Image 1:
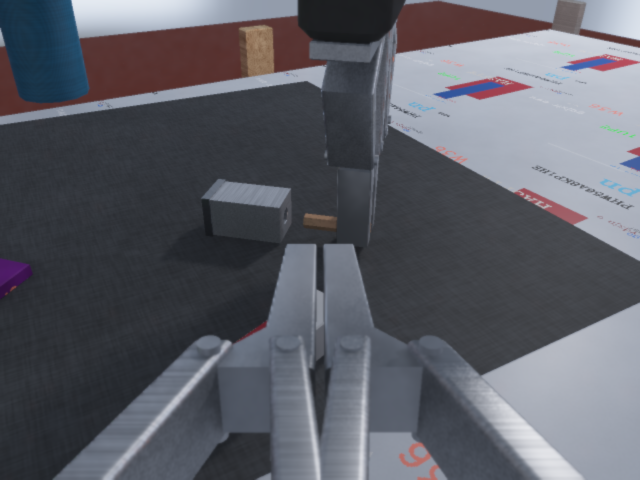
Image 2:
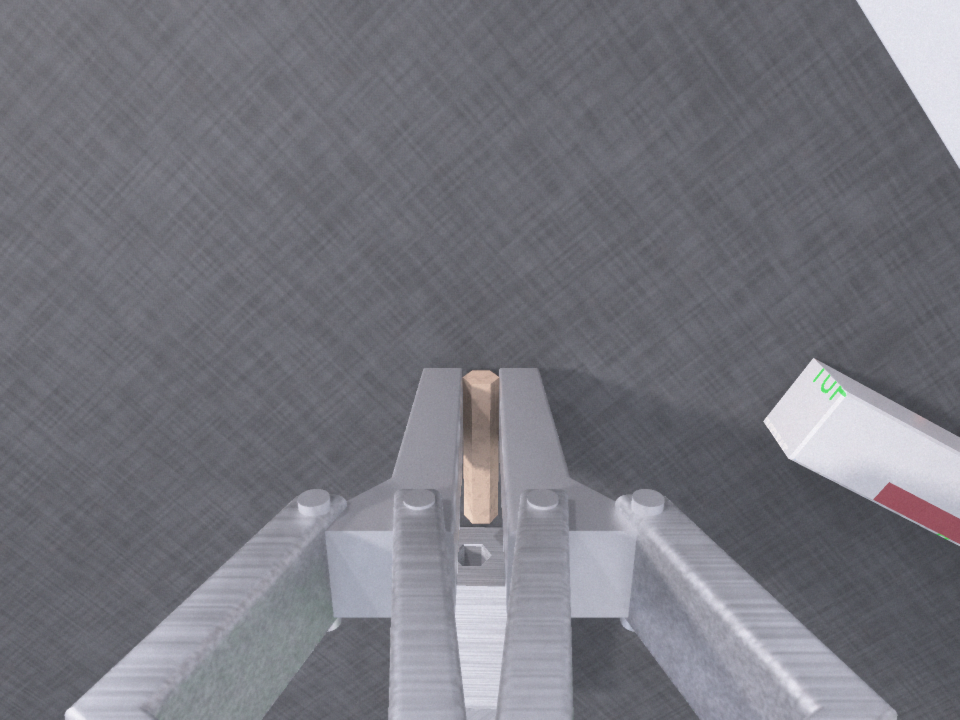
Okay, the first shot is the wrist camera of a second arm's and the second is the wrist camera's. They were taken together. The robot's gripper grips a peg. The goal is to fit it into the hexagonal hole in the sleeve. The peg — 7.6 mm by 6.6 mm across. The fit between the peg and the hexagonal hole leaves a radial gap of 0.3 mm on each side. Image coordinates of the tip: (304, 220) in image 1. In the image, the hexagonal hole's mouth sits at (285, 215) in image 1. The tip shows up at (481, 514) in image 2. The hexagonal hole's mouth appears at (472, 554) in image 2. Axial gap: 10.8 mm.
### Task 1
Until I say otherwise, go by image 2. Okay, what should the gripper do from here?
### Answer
Move the peg 2.0 mm to the left. Then push it straight in.
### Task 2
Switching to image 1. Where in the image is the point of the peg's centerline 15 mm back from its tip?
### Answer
(333, 224)
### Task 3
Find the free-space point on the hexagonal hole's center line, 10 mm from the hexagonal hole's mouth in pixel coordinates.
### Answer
(304, 217)
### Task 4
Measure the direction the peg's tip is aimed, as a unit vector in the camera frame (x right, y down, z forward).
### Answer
[-0.98, -0.12, 0.18]
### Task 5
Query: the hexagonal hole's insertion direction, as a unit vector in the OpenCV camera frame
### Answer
[-0.98, -0.12, 0.18]
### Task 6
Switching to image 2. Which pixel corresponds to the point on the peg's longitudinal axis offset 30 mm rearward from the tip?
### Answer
(481, 395)
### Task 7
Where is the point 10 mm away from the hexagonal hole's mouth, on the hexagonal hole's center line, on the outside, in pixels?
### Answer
(472, 519)
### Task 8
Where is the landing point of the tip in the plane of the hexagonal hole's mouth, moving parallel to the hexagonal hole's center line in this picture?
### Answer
(481, 553)
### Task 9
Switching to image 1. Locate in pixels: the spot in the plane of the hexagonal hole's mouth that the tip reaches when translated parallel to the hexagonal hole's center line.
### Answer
(284, 218)
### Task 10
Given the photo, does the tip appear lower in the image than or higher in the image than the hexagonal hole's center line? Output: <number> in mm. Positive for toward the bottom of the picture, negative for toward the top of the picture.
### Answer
+1.5
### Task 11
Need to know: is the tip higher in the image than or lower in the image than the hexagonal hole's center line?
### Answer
lower
